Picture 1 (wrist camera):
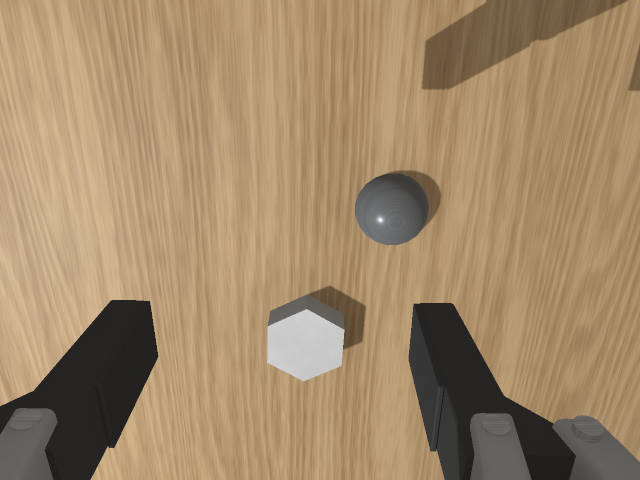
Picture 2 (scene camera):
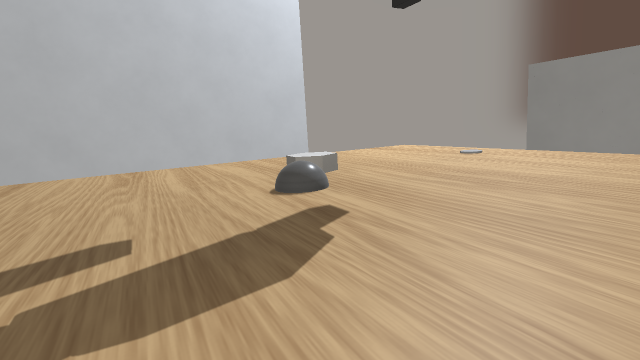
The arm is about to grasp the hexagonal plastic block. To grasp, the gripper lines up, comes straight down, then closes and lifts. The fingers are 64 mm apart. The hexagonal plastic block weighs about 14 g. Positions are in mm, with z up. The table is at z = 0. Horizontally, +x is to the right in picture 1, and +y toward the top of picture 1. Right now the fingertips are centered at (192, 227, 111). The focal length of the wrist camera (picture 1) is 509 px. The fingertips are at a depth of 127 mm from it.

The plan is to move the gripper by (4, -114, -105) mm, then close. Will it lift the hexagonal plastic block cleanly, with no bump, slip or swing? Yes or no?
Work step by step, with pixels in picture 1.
Open fingertips: (252, 397) and (373, 398)
Their height above the table: 6 mm
Way in: clear.
Between the pads: nothing. They close 9 mm to the side of it.
Answer: No

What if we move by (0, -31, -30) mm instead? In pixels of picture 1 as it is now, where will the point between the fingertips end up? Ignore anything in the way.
(292, 359)

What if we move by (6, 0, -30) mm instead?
(308, 274)

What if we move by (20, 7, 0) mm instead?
(362, 308)

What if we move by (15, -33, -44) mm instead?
(336, 339)

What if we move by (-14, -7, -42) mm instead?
(251, 274)

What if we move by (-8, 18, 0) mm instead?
(246, 267)

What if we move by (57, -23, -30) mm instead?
(469, 338)

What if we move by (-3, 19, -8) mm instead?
(271, 249)
